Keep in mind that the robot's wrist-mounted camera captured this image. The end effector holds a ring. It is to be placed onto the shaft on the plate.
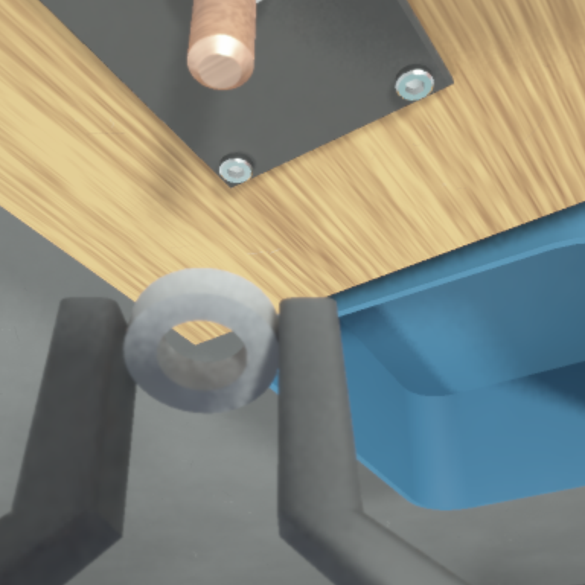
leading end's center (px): (205, 328)
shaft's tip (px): (220, 71)
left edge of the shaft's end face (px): (198, 69)
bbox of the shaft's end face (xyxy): [198, 53, 241, 88]
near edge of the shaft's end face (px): (221, 53)
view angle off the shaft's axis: 39 degrees
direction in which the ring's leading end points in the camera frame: [-0.01, -0.60, 0.80]
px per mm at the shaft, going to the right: 7.6

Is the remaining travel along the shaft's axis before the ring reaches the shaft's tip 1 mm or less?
no
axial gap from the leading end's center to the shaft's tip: 38.1 mm
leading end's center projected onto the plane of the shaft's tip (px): (221, 94)

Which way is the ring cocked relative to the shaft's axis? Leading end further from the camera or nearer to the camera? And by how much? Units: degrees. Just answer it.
further, 19 degrees

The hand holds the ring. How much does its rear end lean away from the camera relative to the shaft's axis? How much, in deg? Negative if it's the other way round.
-19

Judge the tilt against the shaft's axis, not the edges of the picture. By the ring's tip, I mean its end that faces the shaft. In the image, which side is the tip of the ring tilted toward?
Right

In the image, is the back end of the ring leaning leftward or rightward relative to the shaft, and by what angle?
Leftward, 2°

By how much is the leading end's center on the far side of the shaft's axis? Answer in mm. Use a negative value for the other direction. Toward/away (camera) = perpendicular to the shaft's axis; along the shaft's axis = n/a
3.8

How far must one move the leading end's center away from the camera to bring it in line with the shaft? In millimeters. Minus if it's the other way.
-3.8
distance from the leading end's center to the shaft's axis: 3.8 mm
